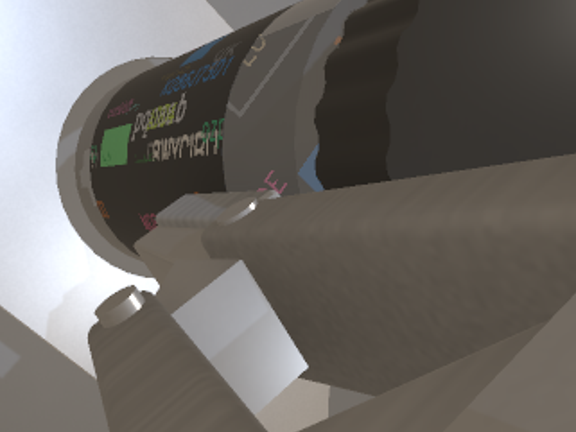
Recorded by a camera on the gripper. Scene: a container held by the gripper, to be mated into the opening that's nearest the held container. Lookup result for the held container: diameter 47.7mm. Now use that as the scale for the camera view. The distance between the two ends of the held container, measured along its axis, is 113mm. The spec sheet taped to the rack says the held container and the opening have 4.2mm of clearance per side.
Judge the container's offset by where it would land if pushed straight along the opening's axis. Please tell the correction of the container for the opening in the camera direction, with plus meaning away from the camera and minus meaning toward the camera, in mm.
+0.9 mm
